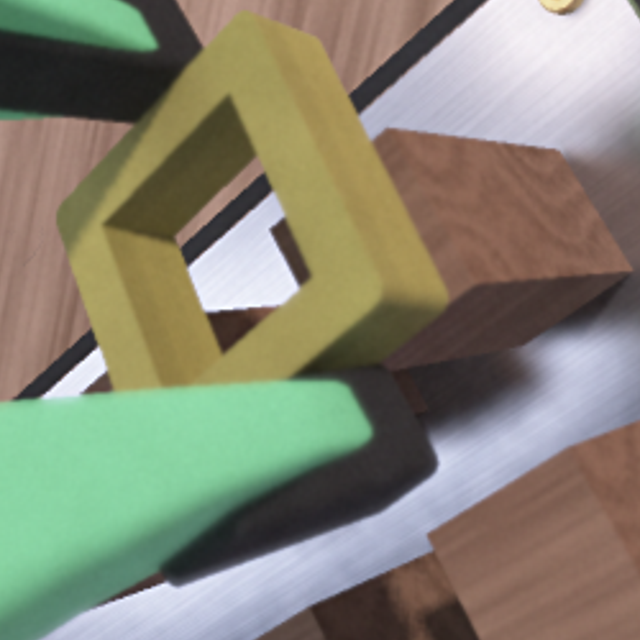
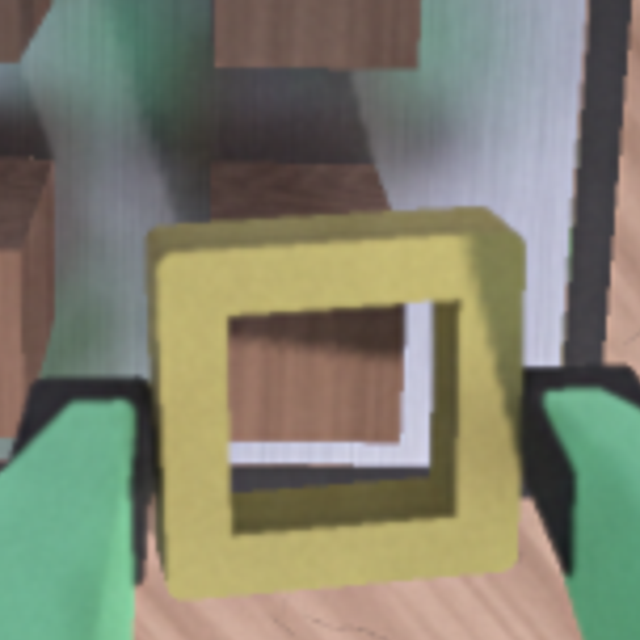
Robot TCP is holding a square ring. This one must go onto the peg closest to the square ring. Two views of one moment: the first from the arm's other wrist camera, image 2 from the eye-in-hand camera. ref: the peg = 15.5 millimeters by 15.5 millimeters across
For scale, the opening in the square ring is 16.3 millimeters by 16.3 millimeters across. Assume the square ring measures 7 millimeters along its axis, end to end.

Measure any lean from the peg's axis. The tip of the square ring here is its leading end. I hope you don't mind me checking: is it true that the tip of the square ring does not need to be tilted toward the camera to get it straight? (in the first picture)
Yes

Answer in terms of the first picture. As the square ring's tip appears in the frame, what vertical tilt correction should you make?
Tip tilted up

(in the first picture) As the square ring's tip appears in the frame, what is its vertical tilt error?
Tip tilted down

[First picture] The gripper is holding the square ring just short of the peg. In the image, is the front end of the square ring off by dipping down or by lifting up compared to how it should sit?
down

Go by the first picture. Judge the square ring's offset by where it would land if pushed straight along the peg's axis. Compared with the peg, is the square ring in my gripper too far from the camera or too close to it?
It's too far from the camera.

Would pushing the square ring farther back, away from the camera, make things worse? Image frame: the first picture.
Yes

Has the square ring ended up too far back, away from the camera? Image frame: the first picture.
Yes

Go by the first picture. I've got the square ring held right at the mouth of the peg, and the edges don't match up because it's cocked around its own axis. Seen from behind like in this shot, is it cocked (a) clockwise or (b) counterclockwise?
b
